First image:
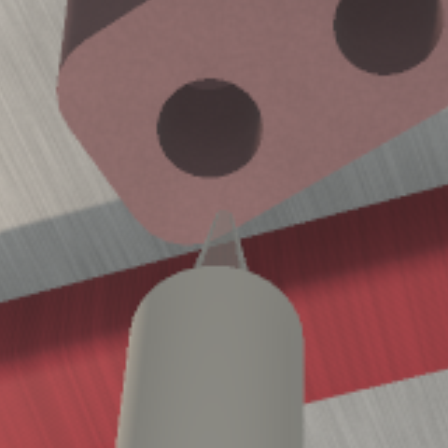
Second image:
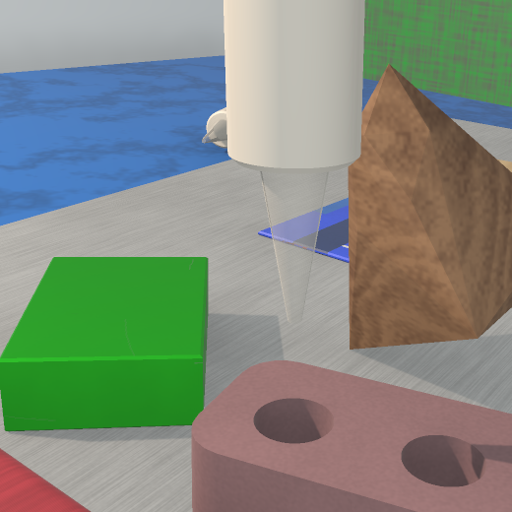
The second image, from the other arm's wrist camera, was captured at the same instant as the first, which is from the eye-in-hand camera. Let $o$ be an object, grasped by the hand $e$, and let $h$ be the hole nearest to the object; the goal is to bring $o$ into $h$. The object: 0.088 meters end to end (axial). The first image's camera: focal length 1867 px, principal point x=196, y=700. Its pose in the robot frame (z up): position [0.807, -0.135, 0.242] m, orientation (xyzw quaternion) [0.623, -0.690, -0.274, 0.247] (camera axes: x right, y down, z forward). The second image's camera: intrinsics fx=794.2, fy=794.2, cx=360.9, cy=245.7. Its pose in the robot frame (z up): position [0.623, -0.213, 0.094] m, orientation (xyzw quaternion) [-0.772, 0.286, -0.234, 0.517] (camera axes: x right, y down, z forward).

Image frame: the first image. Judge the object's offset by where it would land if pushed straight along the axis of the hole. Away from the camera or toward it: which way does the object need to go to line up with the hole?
toward

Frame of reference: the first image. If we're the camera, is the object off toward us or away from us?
away from us

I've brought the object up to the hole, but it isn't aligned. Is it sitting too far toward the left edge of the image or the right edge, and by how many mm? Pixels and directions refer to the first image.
The right edge, 1.6 mm

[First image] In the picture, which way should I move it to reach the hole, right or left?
left

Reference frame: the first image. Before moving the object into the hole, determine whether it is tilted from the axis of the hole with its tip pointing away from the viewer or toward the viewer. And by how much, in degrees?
1 degree toward

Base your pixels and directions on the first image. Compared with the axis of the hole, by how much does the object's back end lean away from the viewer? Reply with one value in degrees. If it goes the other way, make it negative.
1

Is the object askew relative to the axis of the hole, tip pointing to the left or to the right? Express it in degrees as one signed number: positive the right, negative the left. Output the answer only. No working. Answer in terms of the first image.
2

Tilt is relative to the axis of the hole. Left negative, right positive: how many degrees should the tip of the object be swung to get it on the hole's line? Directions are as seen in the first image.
-2°
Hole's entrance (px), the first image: x=209, y=129
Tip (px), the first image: x=224, y=218
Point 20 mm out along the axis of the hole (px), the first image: x=210, y=206
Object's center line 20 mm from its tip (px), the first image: x=218, y=308
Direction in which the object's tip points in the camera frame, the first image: [0.04, -0.70, 0.72]
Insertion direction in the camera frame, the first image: [0.00, -0.69, 0.73]
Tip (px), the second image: x=294, y=320
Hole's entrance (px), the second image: x=294, y=419
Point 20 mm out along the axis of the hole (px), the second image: x=298, y=312
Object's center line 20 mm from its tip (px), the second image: x=294, y=197
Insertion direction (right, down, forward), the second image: [-0.07, 0.93, 0.36]
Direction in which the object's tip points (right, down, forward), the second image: [-0.03, 0.94, 0.33]
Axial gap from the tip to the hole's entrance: 19.7 mm
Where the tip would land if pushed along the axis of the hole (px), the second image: x=290, y=427
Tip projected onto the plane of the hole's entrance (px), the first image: x=222, y=142
